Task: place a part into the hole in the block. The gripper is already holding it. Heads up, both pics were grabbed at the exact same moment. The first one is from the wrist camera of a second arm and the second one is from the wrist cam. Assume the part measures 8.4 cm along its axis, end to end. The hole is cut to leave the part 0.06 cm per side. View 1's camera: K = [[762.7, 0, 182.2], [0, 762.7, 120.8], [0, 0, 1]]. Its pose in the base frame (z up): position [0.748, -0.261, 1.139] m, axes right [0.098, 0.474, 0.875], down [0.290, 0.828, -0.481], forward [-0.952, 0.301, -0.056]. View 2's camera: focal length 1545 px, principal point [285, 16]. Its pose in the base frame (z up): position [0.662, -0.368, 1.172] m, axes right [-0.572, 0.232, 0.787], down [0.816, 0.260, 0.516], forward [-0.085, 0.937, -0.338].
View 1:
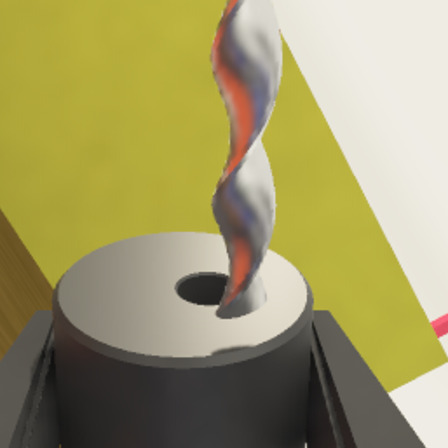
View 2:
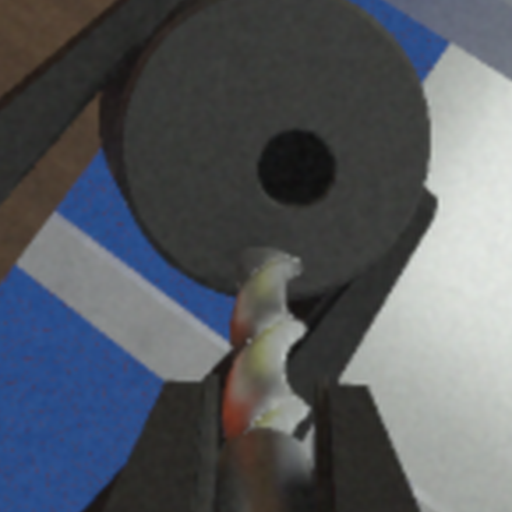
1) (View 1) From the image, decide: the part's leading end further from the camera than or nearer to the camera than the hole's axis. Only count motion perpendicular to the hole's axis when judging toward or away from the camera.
nearer
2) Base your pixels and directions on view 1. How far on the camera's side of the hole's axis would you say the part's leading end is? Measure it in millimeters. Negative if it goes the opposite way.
8.9
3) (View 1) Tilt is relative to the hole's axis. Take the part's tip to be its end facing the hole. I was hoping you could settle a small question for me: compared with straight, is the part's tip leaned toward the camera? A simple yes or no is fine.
No
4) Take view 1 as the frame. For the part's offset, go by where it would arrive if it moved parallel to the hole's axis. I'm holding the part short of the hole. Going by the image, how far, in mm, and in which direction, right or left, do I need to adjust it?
4.1 mm, left
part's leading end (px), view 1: [241, 305]
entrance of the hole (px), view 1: [208, 288]
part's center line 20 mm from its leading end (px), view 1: [244, 161]
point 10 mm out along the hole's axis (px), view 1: [209, 216]
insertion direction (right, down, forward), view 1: [0.00, 0.96, 0.29]
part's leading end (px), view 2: [268, 262]
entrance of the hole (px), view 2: [296, 169]
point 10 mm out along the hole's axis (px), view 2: [314, 181]
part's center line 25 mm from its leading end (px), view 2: [266, 356]
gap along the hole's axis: 2.8 mm
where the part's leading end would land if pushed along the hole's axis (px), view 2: [264, 258]
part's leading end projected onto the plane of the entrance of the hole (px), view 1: [241, 326]
